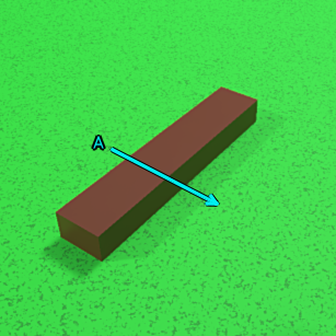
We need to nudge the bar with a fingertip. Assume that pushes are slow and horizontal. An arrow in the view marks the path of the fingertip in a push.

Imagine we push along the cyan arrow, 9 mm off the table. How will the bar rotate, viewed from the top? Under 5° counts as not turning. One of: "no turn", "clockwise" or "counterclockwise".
counterclockwise
